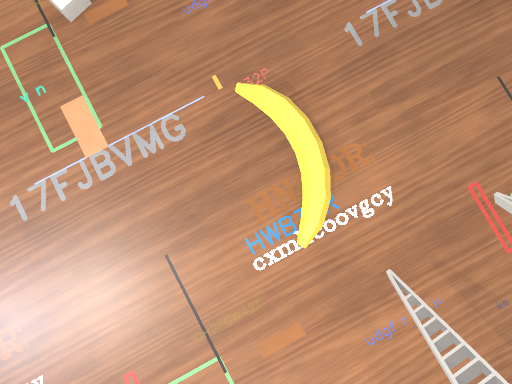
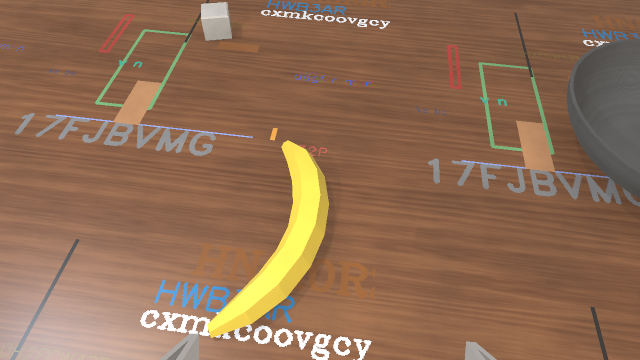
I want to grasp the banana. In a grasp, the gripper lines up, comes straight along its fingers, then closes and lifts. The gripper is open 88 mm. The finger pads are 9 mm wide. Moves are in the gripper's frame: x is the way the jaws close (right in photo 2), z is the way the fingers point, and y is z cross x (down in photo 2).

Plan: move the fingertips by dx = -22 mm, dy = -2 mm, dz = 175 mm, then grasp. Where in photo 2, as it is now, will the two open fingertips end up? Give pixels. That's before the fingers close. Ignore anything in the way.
[235, 221] and [355, 224]

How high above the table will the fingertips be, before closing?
10 mm

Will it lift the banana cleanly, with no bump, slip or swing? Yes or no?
Yes
